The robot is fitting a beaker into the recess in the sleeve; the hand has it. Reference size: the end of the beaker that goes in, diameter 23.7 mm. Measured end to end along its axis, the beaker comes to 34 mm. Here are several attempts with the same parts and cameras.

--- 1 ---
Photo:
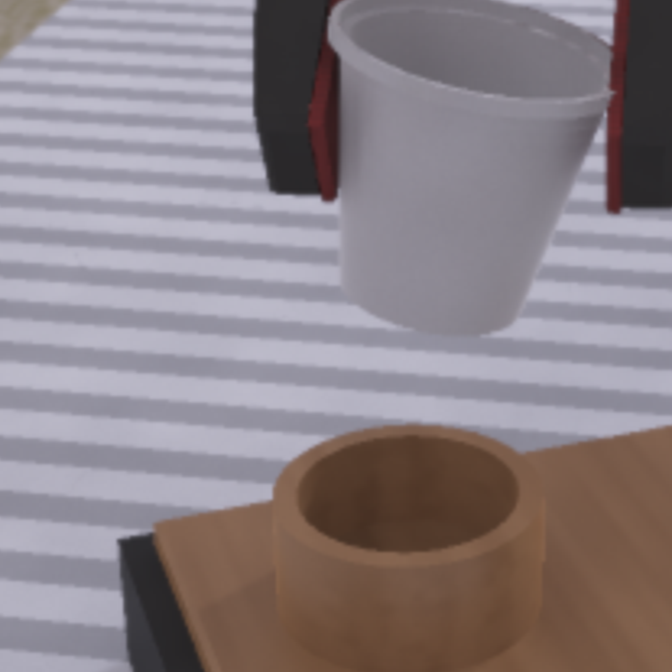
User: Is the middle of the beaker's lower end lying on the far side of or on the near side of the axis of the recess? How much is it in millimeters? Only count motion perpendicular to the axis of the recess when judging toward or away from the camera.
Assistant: far side, 6.1 mm
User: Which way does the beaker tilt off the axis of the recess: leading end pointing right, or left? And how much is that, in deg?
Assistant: left, 11°
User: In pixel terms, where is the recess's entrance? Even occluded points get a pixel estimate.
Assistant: (408, 491)
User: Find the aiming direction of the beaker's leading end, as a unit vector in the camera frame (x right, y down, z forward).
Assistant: [-0.20, 0.89, 0.41]

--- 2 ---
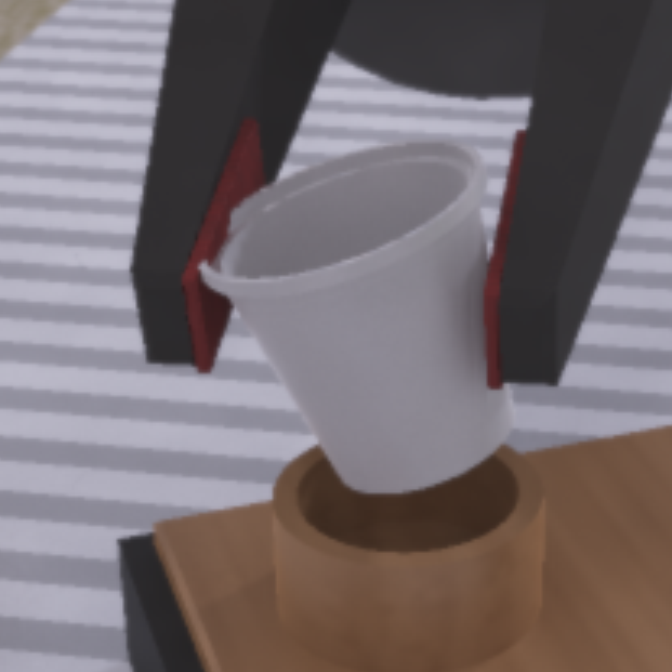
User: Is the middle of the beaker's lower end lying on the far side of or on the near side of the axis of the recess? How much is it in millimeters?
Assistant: near side, 1.0 mm
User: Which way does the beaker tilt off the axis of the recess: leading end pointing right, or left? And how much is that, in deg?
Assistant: right, 17°
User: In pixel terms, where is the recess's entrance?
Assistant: (408, 491)
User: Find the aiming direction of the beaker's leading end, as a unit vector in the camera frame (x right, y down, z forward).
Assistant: [0.30, 0.87, 0.39]

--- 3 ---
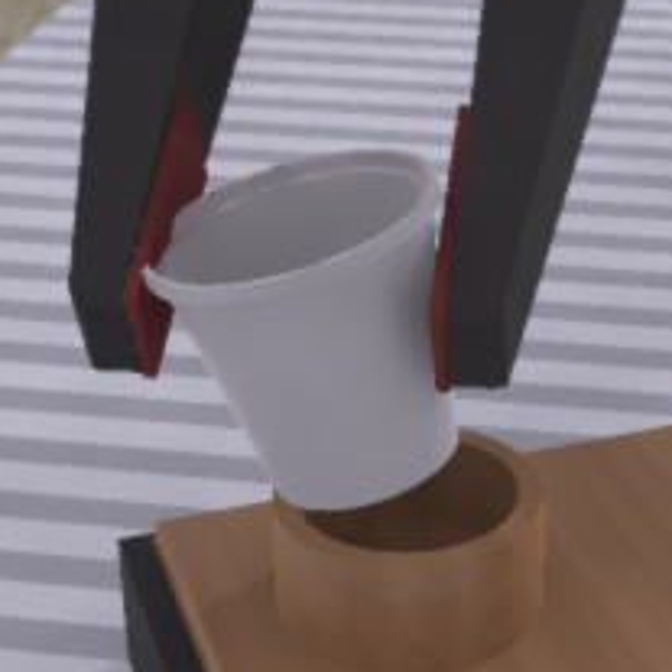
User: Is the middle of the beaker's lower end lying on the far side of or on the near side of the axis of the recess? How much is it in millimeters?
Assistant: near side, 6.2 mm
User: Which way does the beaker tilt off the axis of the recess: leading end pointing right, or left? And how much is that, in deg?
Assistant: right, 14°
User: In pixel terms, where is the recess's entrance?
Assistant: (408, 491)
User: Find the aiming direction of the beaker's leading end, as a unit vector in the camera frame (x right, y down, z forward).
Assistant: [0.25, 0.88, 0.40]

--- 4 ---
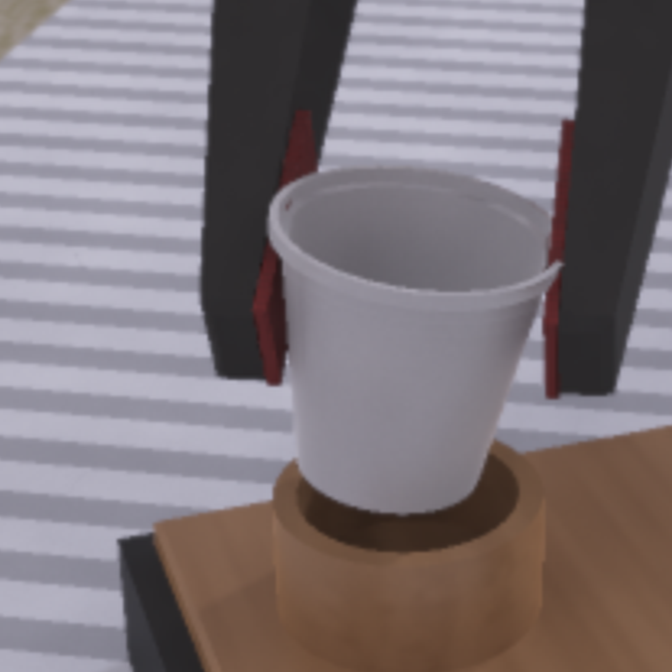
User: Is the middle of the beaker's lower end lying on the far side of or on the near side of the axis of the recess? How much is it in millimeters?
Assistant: far side, 0.3 mm
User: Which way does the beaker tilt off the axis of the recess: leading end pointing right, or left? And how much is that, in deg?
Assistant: left, 8°
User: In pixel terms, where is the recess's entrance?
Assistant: (408, 491)
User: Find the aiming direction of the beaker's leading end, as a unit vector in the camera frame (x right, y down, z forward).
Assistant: [-0.14, 0.89, 0.42]

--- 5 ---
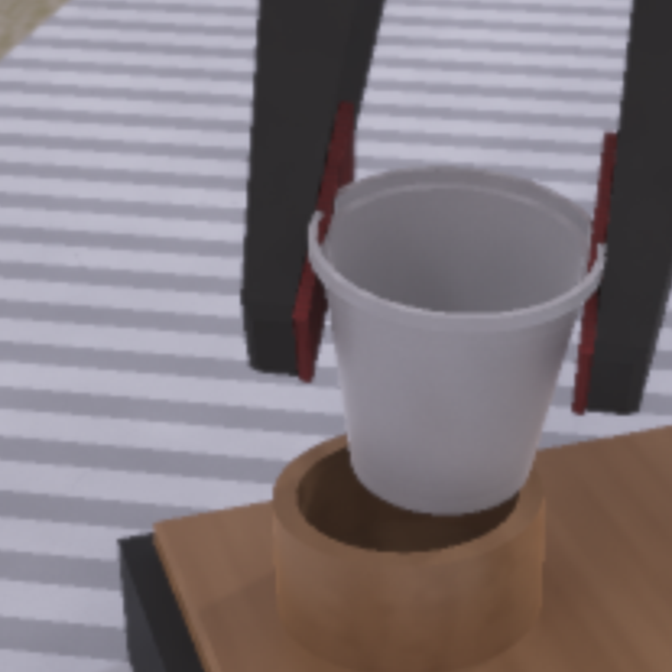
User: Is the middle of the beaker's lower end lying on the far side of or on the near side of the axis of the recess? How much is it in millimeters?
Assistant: far side, 5.3 mm
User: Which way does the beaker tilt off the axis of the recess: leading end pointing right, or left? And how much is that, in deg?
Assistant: left, 4°
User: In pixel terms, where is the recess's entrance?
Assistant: (408, 491)
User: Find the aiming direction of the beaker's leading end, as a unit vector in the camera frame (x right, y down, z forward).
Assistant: [-0.08, 0.85, 0.51]

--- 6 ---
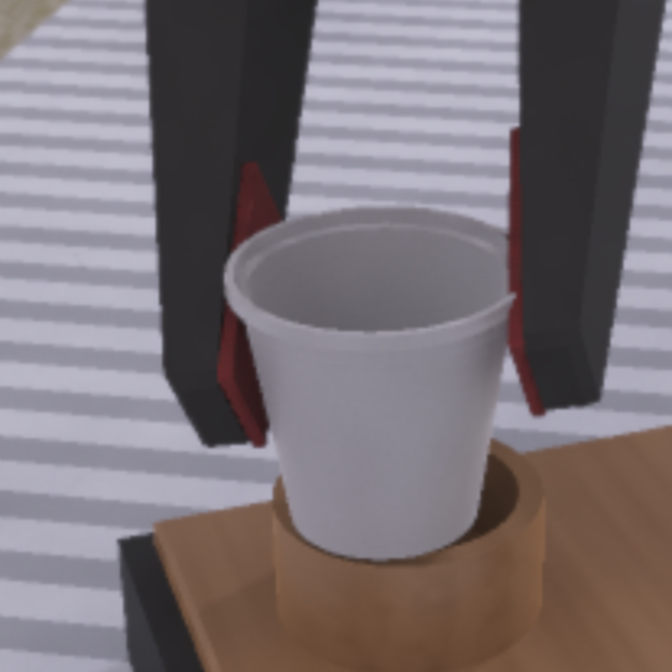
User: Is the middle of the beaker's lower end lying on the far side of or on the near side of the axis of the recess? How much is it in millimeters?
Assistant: near side, 5.4 mm
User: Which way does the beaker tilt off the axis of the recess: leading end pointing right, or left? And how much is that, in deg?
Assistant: 0°
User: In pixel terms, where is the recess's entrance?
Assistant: (408, 491)
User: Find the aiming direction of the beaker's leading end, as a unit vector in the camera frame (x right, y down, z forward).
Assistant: [0.00, 0.91, 0.42]

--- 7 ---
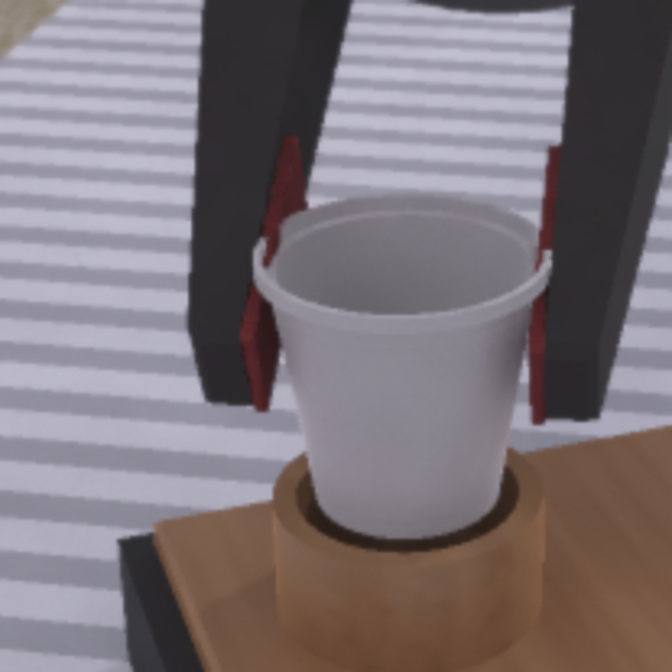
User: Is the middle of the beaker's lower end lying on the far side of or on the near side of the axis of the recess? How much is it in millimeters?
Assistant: 0.0 mm
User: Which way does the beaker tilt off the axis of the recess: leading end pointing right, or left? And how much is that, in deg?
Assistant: 0°
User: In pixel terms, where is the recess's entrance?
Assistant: (408, 491)
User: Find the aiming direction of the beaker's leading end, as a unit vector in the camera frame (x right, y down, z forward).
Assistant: [0.00, 0.91, 0.42]

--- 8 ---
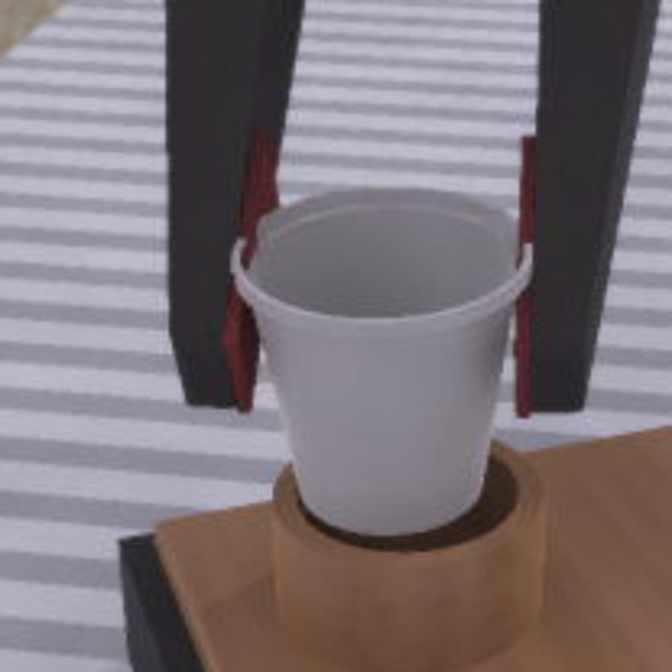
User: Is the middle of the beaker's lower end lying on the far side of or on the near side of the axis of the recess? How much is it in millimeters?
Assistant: far side, 0.5 mm
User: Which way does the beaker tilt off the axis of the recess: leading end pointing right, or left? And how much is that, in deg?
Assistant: right, 1°
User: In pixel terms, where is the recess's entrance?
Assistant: (408, 491)
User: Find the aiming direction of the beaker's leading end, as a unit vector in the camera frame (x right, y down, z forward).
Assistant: [0.00, 0.89, 0.46]
